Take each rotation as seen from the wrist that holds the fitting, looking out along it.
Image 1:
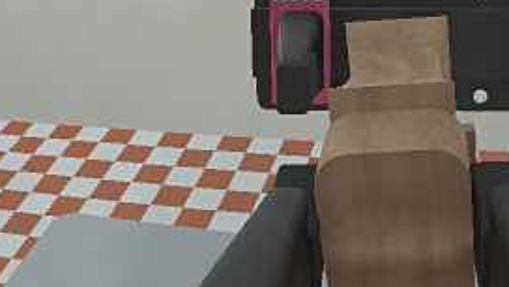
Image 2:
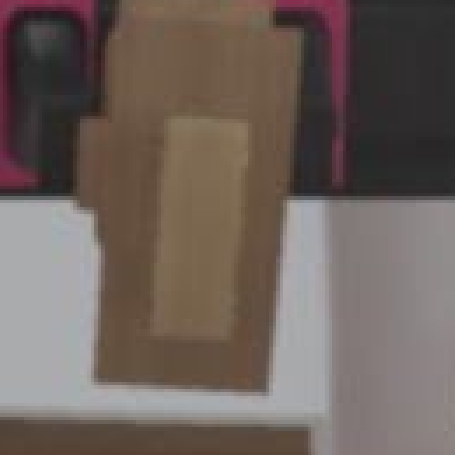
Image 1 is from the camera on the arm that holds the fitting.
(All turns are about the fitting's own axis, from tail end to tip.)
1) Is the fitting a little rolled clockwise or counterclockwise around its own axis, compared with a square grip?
Counterclockwise

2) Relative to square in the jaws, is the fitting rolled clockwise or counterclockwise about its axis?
Counterclockwise
